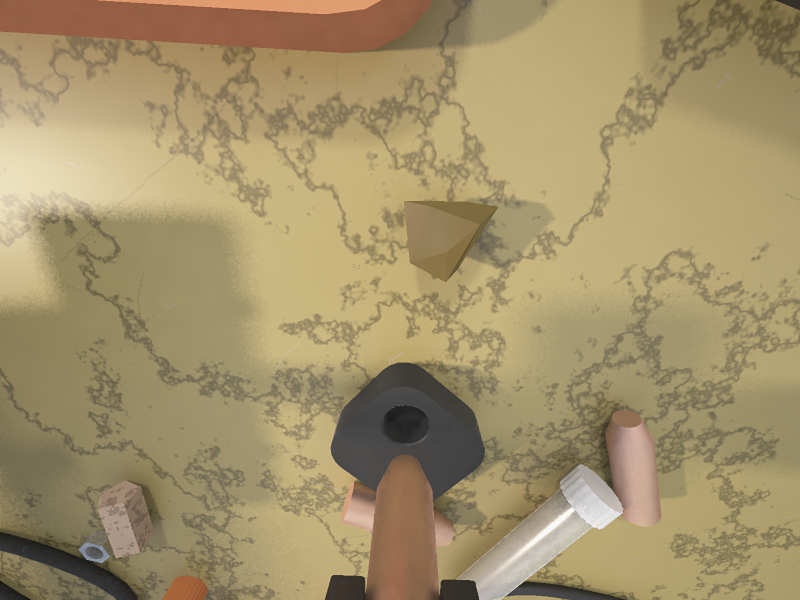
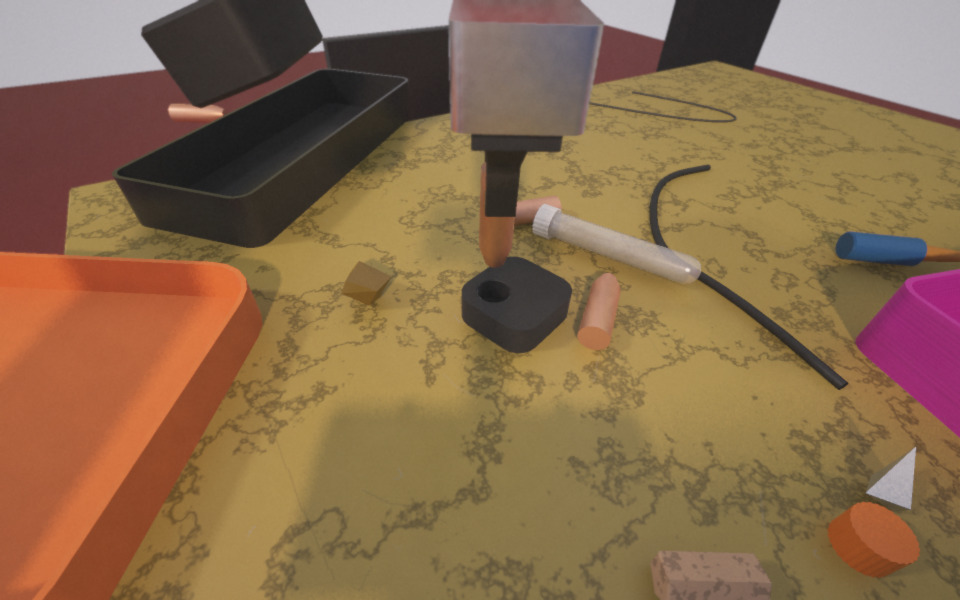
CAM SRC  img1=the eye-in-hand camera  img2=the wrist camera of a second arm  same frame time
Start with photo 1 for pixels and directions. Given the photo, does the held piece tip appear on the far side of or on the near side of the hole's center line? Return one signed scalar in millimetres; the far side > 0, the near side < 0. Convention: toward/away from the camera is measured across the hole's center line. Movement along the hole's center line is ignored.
-0.5
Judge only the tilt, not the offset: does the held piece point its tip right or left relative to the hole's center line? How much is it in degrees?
0.0°
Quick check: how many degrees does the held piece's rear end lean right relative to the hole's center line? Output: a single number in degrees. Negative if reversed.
0.0
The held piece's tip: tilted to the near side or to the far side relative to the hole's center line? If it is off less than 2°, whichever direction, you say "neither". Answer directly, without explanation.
neither
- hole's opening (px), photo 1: (405, 425)
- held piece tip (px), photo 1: (405, 466)
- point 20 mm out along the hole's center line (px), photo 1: (404, 472)
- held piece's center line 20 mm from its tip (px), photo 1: (403, 531)
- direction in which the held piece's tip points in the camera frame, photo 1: [0.03, -0.34, 0.94]
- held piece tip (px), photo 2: (494, 261)
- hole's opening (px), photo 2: (493, 290)
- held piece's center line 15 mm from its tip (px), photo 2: (496, 235)
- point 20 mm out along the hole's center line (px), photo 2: (495, 259)
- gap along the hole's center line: 18.4 mm
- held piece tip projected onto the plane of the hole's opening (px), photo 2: (492, 290)
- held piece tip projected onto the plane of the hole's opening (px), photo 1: (405, 424)
